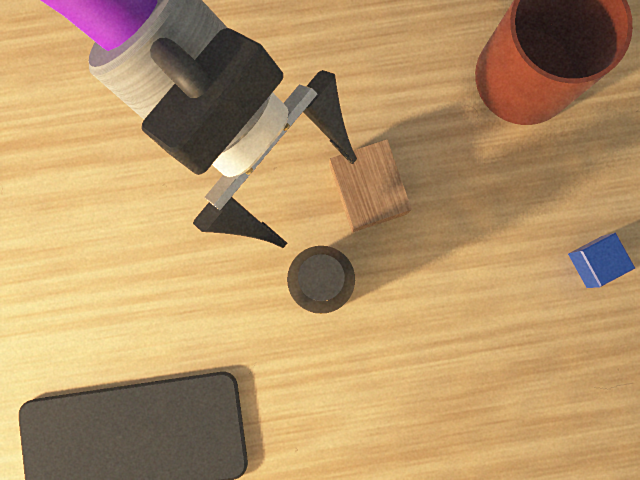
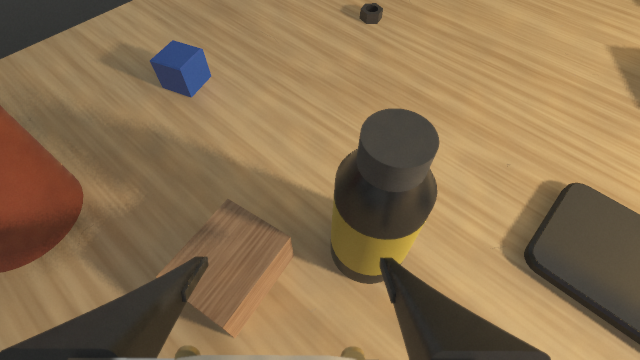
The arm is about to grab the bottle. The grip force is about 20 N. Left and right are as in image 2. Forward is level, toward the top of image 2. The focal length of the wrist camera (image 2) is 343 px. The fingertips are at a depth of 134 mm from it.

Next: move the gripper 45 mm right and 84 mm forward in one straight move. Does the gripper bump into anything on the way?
Yes
